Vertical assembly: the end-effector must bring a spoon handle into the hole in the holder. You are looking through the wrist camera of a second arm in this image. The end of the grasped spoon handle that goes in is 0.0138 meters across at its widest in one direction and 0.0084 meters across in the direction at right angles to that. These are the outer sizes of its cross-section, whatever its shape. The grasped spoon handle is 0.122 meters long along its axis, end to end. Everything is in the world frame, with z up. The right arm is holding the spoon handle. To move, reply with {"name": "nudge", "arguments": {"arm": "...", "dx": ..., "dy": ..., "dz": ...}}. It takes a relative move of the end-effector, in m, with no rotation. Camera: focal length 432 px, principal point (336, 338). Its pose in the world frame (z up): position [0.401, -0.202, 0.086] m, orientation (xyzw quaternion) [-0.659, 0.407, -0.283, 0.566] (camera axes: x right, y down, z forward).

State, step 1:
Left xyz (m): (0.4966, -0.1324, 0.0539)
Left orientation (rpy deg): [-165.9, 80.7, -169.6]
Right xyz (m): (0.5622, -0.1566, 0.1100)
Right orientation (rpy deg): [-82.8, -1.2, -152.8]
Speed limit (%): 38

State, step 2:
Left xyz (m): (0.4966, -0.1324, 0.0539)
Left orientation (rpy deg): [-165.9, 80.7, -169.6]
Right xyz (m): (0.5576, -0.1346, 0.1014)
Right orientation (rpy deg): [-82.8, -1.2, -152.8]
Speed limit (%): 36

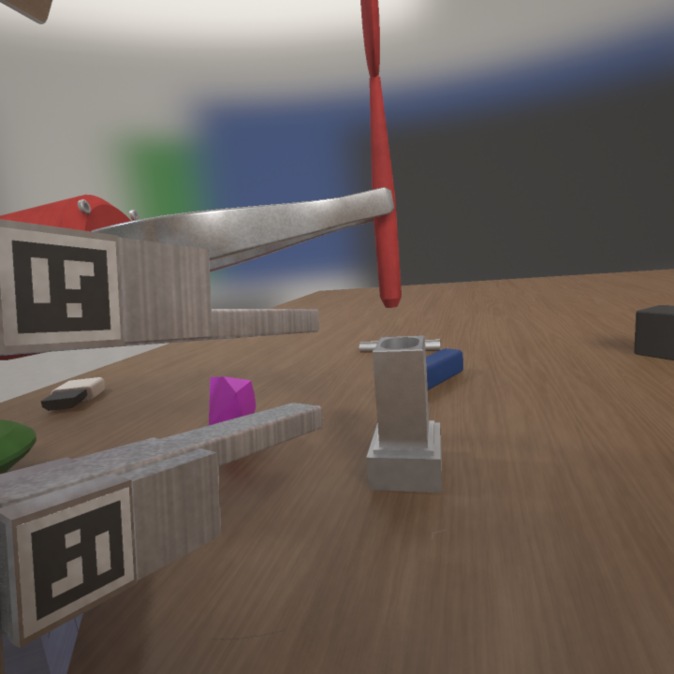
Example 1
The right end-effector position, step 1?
(0.5622, -0.1566, 0.1100)
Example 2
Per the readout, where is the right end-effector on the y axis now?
-0.1346 m
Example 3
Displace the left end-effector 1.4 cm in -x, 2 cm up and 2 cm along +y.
{"name": "nudge", "arguments": {"arm": "left", "dx": -0.0140, "dy": 0.0200, "dz": 0.0200}}
